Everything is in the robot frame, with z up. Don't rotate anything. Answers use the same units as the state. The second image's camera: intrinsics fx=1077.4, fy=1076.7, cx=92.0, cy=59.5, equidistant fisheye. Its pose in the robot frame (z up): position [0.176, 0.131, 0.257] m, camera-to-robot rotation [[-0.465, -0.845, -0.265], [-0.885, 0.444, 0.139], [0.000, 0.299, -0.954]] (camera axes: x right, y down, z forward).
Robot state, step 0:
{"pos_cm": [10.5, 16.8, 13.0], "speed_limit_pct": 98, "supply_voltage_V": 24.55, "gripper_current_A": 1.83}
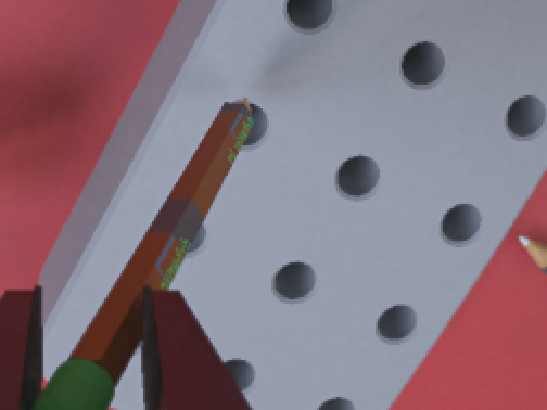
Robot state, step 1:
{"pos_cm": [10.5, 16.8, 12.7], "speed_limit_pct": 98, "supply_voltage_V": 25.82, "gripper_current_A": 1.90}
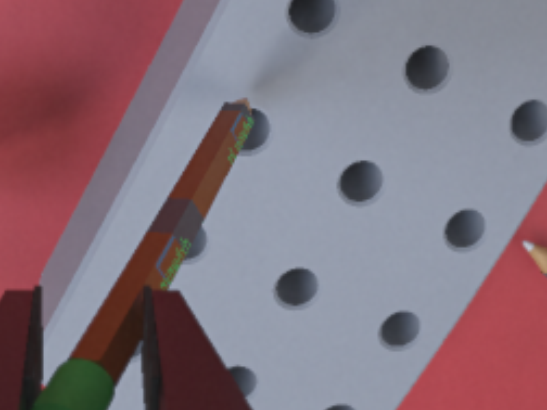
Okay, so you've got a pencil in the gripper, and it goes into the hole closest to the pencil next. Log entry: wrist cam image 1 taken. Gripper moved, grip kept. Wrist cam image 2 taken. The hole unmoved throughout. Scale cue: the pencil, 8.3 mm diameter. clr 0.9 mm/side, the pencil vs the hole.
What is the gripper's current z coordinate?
12.7
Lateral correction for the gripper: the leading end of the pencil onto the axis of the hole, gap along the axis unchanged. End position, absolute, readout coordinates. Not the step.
[9.7, 17.1, 12.7]
